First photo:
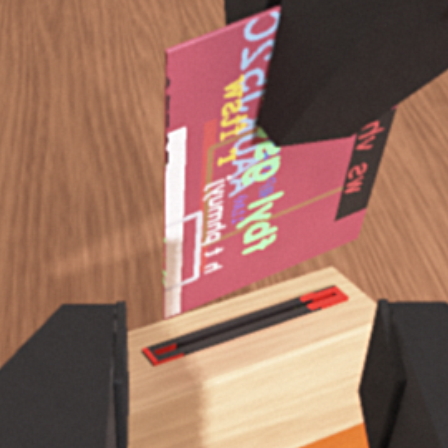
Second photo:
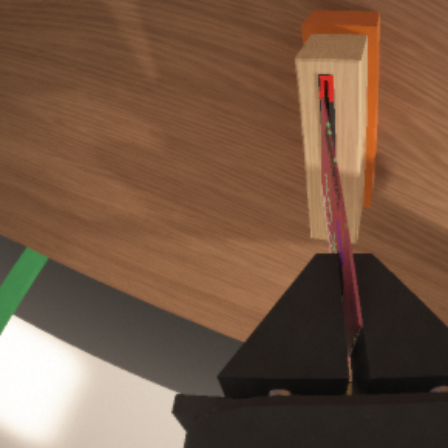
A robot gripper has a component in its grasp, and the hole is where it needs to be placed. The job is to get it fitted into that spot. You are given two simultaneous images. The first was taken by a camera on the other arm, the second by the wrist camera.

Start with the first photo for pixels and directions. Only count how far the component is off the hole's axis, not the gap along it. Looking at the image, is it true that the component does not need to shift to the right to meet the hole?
Yes

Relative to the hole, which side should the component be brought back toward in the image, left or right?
Left

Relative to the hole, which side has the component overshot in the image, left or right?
Right

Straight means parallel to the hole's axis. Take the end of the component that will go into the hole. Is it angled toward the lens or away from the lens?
Away from the lens

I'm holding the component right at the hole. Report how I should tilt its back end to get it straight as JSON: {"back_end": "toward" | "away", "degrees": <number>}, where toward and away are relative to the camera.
{"back_end": "away", "degrees": 20}

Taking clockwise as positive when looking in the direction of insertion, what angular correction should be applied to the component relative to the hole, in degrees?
-3°

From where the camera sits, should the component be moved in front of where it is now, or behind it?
in front

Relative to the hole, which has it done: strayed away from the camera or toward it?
away
